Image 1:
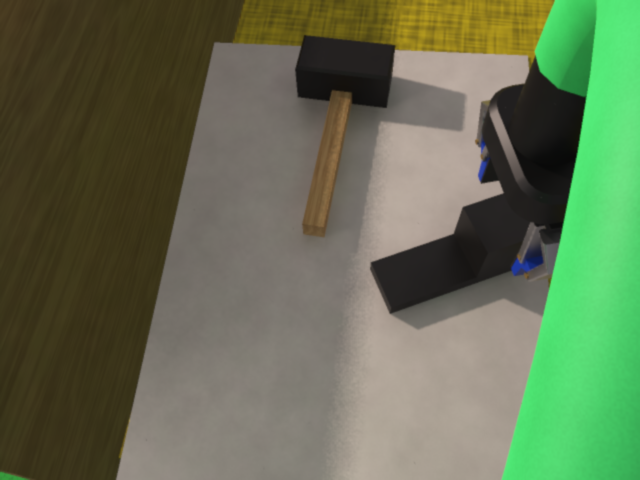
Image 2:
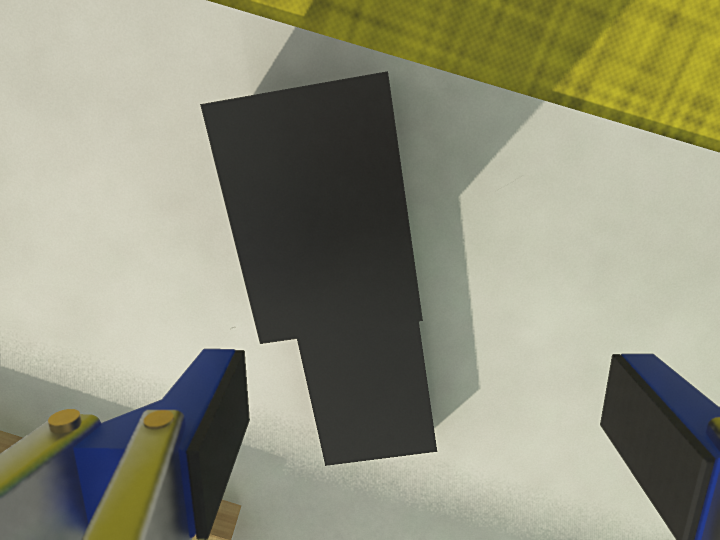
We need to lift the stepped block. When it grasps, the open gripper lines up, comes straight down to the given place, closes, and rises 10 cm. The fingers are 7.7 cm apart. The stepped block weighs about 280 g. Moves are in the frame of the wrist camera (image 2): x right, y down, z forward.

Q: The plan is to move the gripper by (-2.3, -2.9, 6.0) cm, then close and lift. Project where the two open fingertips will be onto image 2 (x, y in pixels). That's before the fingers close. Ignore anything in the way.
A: (215, 256) and (451, 258)

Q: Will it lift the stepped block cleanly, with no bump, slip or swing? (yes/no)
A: yes
